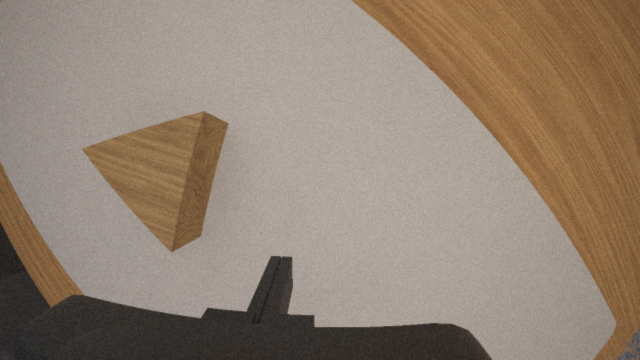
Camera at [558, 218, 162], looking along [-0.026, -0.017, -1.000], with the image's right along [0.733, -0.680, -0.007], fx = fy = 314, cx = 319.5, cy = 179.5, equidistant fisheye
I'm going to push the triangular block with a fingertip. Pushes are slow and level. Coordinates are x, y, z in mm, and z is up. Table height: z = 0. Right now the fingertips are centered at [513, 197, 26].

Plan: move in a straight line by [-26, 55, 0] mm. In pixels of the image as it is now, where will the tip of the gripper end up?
[167, 219]

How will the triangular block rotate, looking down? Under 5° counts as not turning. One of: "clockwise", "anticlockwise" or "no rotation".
clockwise

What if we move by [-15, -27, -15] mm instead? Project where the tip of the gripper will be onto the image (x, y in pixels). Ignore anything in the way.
[300, 316]

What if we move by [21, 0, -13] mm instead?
[315, 236]

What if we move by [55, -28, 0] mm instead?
[412, 233]

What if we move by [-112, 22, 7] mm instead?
[118, 358]

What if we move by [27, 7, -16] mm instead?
[315, 216]

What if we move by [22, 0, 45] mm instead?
[315, 272]

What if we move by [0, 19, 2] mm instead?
[252, 242]
